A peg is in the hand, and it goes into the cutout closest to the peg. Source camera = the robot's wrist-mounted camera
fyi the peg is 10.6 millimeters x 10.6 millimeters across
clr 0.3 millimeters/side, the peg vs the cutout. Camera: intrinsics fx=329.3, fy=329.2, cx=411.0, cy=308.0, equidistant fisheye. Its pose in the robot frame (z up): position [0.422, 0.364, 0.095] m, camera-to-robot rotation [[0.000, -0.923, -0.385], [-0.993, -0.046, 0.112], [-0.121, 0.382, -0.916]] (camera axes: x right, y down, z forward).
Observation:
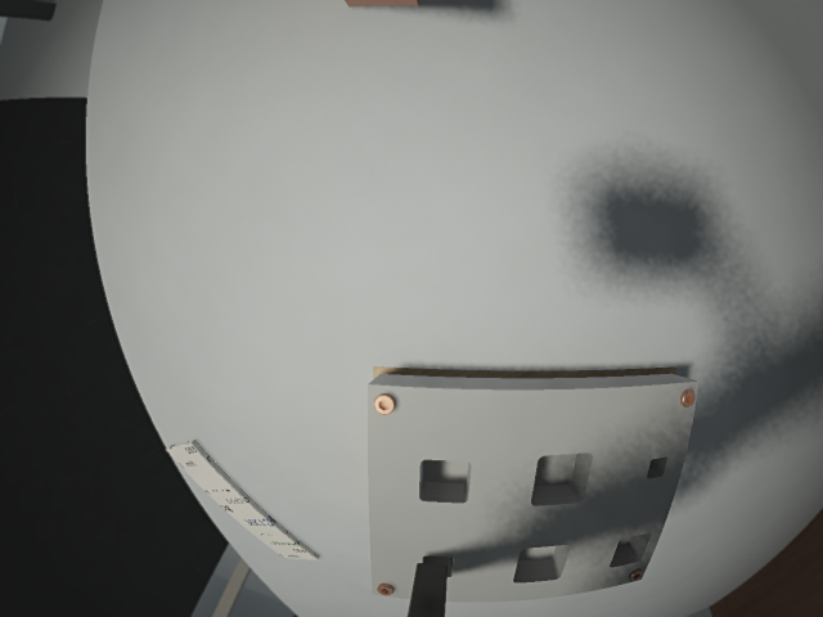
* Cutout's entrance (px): (437, 566)
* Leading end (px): (431, 573)
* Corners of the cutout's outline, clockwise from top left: (422, 555), (454, 557), (452, 577), (421, 575)
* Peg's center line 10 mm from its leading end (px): (429, 593)
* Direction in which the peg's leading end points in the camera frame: [0.12, 0.01, 0.99]
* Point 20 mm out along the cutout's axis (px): (434, 606)
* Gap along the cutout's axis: 5 mm
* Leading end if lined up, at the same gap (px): (436, 575)
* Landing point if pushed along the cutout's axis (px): (432, 565)

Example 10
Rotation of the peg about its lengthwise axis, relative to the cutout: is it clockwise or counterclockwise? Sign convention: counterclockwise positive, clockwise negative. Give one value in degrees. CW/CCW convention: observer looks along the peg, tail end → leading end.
0

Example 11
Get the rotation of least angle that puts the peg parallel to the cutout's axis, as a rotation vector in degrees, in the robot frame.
[0, 0, 0]

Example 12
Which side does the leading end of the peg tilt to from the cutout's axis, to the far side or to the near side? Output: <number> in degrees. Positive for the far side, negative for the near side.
0

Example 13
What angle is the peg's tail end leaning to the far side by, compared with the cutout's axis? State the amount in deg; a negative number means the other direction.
0

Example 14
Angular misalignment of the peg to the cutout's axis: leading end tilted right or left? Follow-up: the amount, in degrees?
0 degrees

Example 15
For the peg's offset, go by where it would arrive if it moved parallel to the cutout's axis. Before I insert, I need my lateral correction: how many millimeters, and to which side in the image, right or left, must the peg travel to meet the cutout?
2 mm, right

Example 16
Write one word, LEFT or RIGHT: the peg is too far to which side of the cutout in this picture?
LEFT

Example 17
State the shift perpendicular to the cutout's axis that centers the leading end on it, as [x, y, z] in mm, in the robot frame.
[-0.6, -2.0, 0.3]

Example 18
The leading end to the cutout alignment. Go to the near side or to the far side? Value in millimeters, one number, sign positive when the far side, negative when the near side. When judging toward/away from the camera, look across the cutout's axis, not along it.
1

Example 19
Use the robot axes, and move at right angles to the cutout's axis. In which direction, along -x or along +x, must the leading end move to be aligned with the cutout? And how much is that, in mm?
-x, 1 mm

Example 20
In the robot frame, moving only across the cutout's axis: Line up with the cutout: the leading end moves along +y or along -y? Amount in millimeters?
-y, 2 mm
